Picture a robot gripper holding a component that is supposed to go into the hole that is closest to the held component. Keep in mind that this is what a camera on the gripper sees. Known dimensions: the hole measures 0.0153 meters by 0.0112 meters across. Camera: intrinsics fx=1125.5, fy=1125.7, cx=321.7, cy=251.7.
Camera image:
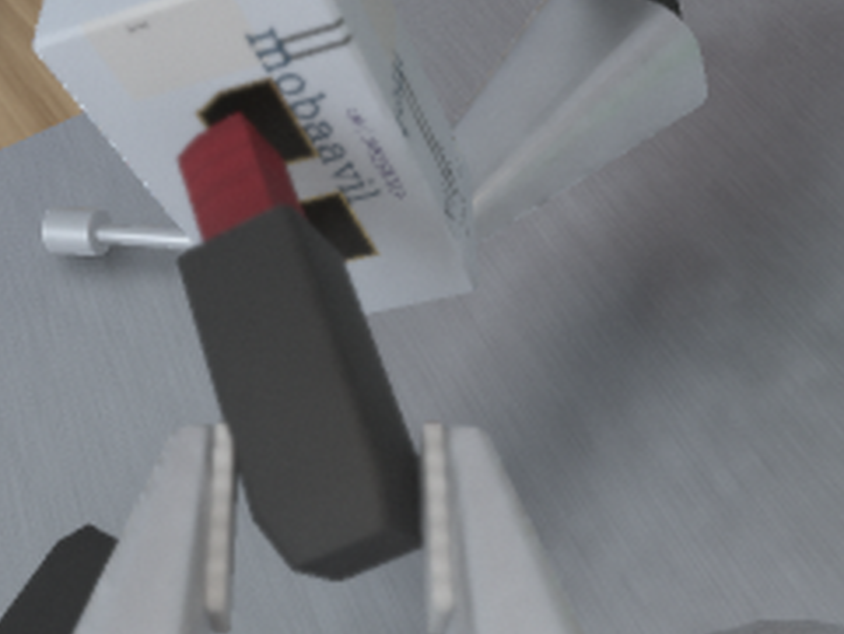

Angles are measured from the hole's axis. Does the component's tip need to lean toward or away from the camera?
It needs to lean away from the camera.

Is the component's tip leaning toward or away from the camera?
It's leaning toward the camera.

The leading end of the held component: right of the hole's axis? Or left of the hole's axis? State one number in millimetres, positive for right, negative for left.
-3.2

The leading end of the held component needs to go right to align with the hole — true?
Yes

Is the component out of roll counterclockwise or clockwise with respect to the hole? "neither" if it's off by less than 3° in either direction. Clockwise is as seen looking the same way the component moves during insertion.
neither

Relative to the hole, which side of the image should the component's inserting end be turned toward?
Right

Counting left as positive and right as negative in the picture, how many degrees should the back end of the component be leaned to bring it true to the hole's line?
20°

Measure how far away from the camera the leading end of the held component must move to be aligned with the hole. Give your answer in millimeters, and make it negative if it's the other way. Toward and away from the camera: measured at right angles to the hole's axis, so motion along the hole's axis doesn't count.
0.0

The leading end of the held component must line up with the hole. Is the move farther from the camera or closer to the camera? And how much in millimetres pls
0.0 mm
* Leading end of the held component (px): (228, 154)
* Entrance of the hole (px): (254, 129)
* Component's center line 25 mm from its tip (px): (283, 320)
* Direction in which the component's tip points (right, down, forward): [-0.31, -0.84, 0.45]
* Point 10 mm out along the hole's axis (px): (250, 186)
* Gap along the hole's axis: 4.9 mm
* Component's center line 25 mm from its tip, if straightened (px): (212, 314)
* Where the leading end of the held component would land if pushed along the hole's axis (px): (230, 126)
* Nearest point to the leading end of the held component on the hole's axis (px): (252, 156)
